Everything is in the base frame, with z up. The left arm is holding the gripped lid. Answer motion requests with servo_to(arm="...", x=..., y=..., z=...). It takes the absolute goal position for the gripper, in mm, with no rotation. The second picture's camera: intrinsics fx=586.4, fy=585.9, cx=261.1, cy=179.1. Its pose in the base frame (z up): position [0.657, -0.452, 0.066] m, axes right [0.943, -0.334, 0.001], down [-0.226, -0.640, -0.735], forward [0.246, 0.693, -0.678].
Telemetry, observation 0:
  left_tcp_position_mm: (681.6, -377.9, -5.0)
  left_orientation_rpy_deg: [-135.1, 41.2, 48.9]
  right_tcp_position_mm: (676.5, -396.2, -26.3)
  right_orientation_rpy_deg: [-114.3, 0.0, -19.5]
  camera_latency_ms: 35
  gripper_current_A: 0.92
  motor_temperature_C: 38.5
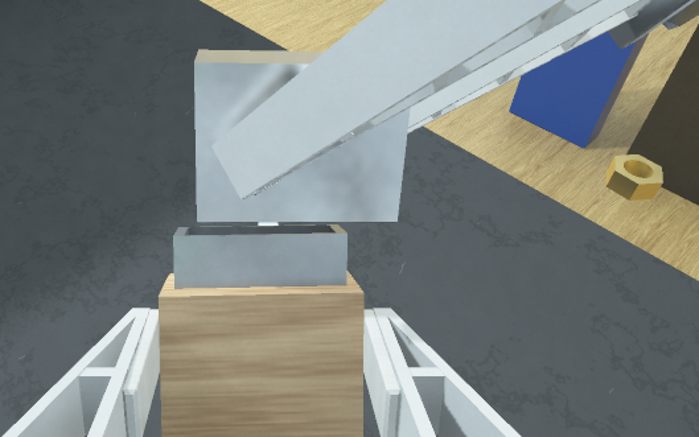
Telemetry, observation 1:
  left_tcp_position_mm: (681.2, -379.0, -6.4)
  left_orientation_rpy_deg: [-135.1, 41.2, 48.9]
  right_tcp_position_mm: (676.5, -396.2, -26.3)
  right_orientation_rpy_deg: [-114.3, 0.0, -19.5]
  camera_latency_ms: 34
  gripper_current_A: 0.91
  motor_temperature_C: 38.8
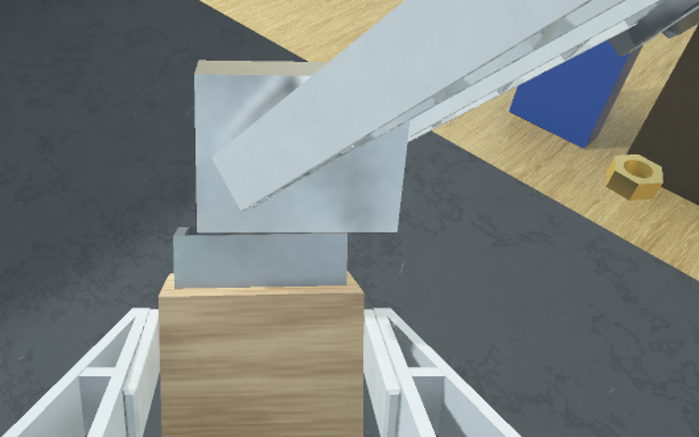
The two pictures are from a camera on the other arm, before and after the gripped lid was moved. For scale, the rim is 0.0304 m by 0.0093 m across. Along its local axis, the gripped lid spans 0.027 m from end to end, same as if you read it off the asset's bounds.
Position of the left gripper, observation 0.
(681.6, -377.9, -5.0)
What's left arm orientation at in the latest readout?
[-135.1, 41.2, 48.9]
